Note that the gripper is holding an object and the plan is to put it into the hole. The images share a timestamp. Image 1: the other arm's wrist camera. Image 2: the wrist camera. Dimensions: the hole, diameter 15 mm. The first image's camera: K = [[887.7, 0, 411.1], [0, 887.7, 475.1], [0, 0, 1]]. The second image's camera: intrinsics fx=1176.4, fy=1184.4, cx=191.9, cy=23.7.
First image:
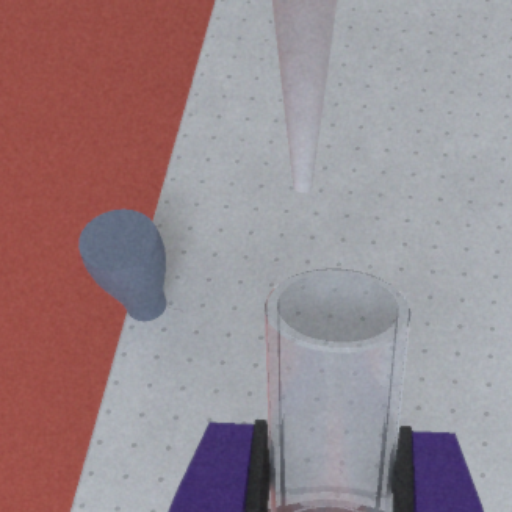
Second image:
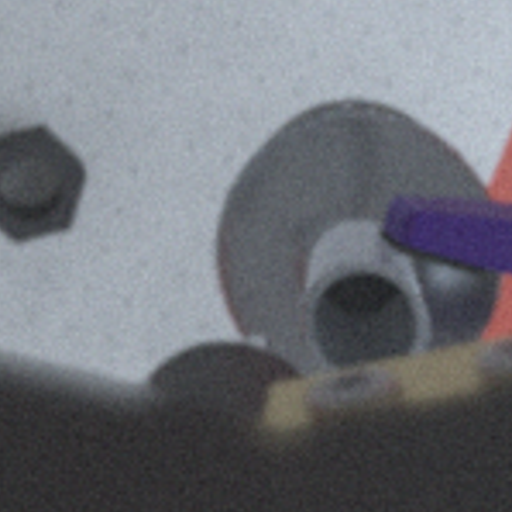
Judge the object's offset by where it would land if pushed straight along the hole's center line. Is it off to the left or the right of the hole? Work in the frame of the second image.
left
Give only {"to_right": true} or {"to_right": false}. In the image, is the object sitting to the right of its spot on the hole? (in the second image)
{"to_right": false}
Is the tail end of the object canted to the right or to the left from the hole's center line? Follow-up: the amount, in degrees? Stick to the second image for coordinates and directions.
Right, 0.3°
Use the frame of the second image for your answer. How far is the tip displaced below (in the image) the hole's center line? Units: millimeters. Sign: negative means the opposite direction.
1
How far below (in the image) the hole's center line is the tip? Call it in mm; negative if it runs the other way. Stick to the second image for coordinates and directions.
1
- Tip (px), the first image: [302, 188]
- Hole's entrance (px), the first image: [338, 306]
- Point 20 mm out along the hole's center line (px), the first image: [344, 150]
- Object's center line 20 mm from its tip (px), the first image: [304, 22]
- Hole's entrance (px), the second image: [364, 324]
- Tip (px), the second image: [255, 343]
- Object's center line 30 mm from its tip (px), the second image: [238, 405]
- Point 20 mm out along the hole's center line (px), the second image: [367, 359]
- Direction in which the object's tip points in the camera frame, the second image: [0.12, 0.04, 0.99]
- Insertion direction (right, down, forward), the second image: [0.12, 0.03, 0.99]
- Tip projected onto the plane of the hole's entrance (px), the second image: [259, 330]
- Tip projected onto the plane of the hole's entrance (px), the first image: [302, 244]
